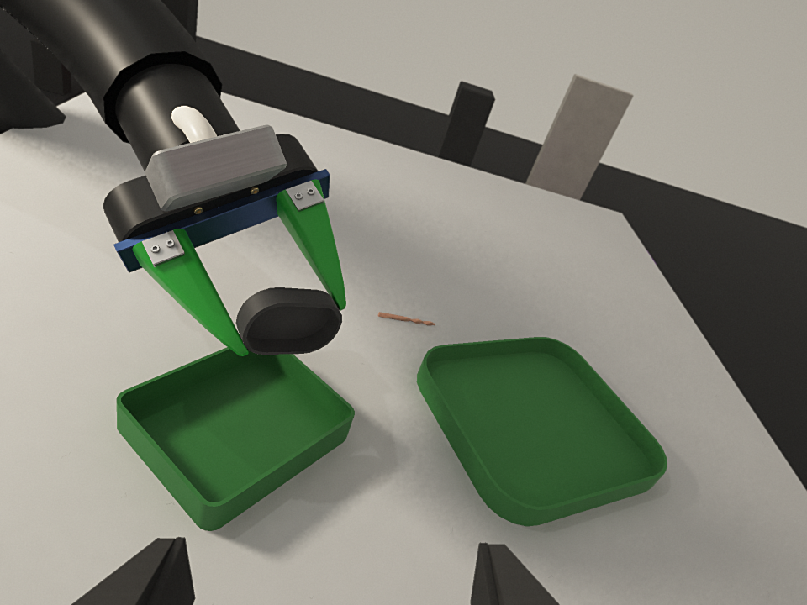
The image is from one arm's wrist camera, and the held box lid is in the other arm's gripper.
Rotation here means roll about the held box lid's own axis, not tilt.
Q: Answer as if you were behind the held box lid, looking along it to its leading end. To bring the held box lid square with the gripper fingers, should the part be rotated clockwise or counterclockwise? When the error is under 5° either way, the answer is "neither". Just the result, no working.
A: Clockwise
